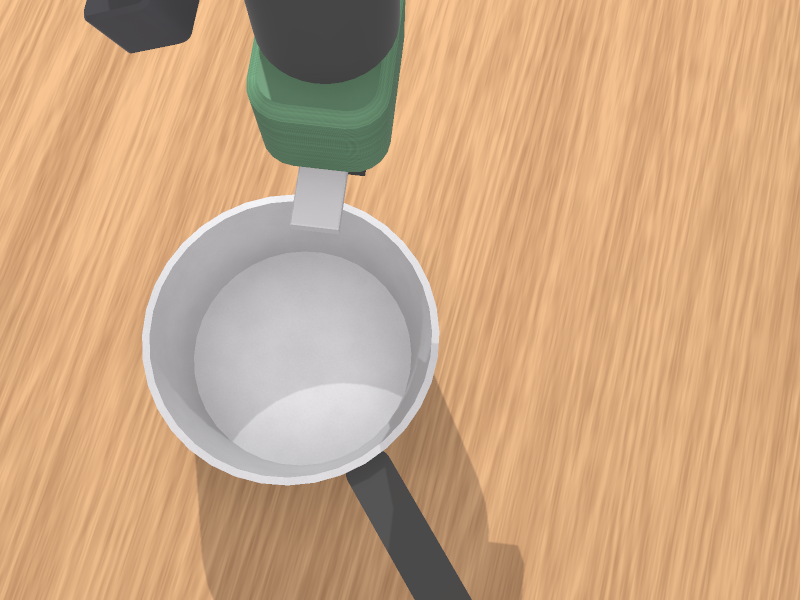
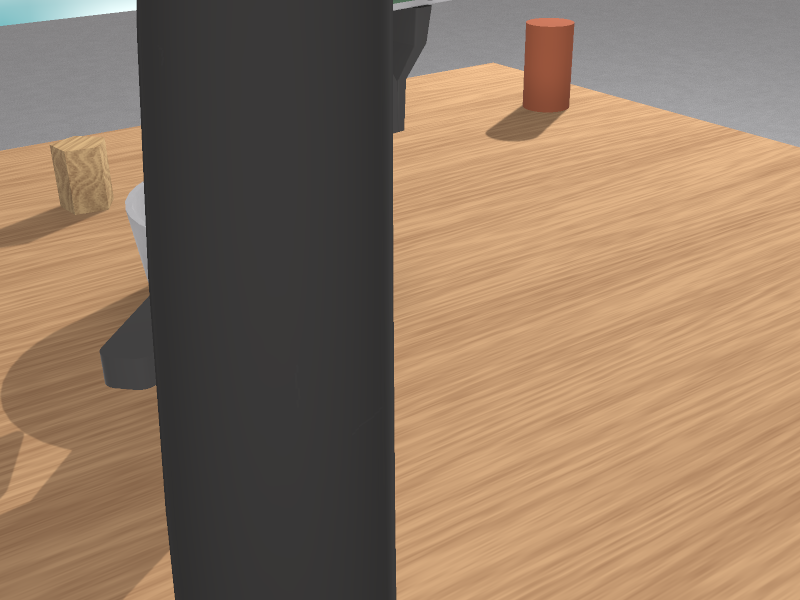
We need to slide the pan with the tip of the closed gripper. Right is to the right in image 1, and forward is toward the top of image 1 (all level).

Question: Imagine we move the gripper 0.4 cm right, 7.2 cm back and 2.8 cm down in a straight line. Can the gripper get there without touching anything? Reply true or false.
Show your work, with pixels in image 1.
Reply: Path of the gripper's tip: [344, 164] to [353, 326]
Height above the table: 8.1 cm to 5.3 cm
Nothing is in the way.
Answer: true
